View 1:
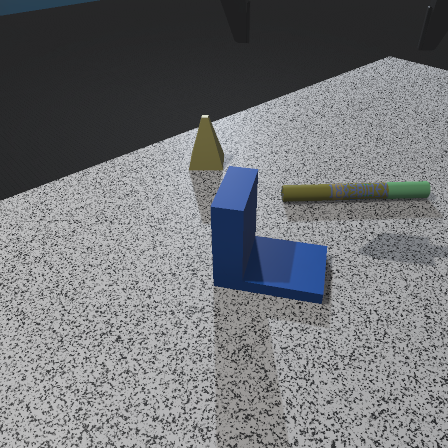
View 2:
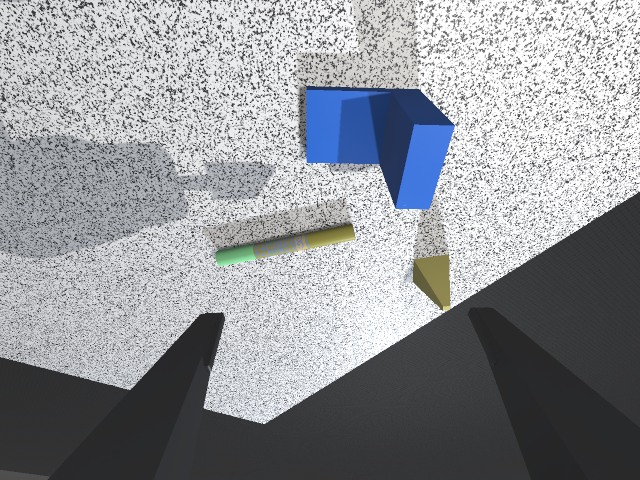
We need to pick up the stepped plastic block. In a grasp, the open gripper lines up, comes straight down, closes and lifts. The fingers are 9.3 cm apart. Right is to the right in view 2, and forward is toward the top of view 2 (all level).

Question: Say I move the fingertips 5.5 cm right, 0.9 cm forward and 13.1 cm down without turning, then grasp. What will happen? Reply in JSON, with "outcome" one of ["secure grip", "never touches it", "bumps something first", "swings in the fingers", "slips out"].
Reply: {"outcome": "secure grip"}

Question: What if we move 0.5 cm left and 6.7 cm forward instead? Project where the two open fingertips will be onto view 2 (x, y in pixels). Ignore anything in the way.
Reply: (147, 145) and (532, 138)

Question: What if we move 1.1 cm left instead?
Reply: (196, 315) and (440, 310)

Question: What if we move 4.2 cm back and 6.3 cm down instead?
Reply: (260, 273) and (409, 270)

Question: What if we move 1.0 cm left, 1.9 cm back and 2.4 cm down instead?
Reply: (222, 297) and (415, 293)

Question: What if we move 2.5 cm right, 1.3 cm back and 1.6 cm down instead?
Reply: (295, 304) and (502, 299)

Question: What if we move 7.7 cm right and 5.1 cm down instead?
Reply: (397, 230) and (579, 226)

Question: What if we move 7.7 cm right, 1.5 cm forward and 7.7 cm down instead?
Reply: (392, 179) and (563, 176)

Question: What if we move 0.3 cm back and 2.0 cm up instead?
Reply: (213, 368) and (488, 362)
